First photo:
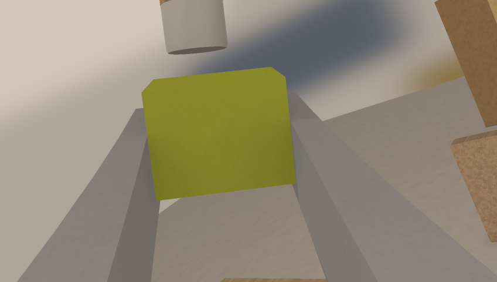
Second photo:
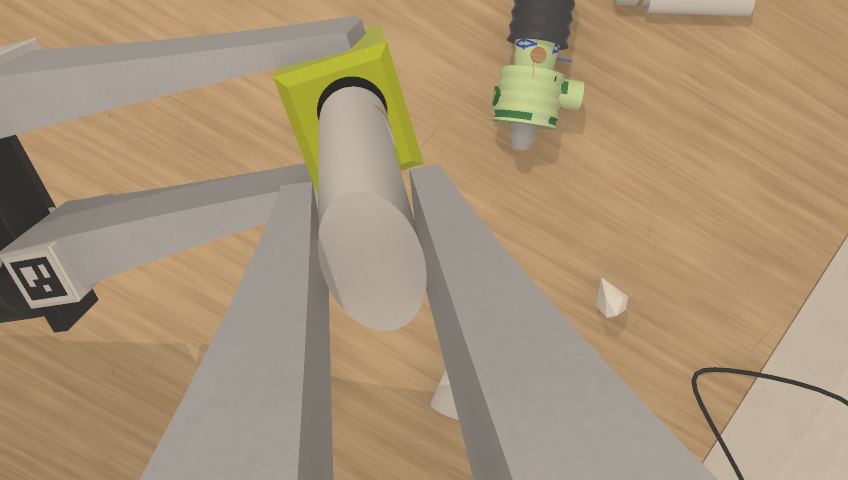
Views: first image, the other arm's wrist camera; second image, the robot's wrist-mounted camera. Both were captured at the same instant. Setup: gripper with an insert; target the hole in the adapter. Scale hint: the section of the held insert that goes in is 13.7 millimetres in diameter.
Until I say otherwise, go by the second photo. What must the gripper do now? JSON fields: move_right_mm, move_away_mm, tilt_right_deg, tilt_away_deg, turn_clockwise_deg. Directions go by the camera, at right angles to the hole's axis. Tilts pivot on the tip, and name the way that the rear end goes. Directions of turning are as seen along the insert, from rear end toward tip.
{"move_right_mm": 0.0, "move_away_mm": 0.0, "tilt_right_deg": 0, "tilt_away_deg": 0, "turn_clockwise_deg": 0}

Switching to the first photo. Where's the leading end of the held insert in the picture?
[197, 50]

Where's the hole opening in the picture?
[200, 76]

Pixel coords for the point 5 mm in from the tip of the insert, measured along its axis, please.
[194, 27]

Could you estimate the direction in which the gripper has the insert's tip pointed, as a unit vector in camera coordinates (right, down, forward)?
[0.11, 0.99, 0.11]

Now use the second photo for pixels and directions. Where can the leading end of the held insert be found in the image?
[353, 118]

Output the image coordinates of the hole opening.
[352, 111]

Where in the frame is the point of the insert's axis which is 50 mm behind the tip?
[366, 214]

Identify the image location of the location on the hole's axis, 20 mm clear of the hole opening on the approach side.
[356, 140]

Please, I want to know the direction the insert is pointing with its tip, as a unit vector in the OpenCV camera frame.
[-0.13, -0.42, 0.90]

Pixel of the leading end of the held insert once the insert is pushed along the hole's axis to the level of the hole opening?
[352, 111]

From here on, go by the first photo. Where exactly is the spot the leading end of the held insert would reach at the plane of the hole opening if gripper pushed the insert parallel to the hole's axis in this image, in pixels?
[200, 76]
